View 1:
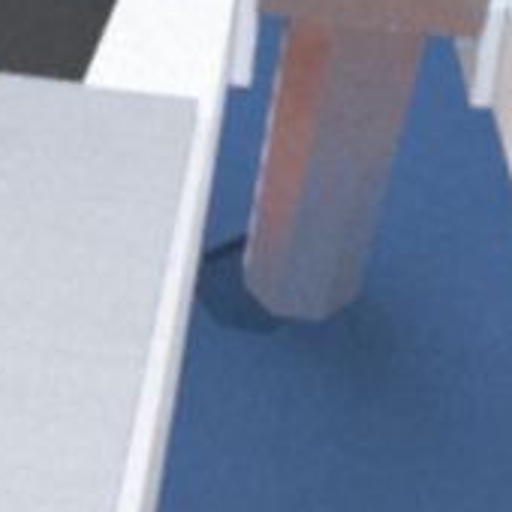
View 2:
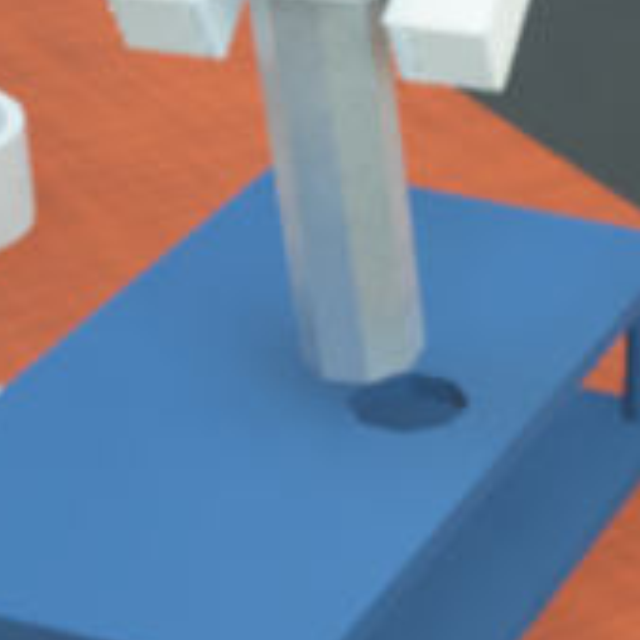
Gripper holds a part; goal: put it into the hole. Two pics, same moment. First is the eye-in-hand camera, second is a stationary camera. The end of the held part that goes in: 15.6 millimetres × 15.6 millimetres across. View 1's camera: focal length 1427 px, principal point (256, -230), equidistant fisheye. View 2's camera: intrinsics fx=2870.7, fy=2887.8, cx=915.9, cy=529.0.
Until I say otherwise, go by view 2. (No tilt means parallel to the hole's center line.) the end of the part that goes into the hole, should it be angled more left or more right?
left
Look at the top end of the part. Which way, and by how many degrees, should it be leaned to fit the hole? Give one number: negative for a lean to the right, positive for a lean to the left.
-3.9°
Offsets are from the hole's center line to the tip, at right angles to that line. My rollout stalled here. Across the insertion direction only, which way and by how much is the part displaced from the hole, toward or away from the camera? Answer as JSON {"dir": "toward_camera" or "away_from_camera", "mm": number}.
{"dir": "away_from_camera", "mm": 3.3}
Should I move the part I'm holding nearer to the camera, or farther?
I should move it nearer.
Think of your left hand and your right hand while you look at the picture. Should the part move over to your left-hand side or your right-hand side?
It should move over to the right-hand side.
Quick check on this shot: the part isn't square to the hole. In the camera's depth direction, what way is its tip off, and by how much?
Away from the camera, 4.0°
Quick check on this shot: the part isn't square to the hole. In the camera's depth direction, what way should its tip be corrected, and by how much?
Toward the camera, 4.0°
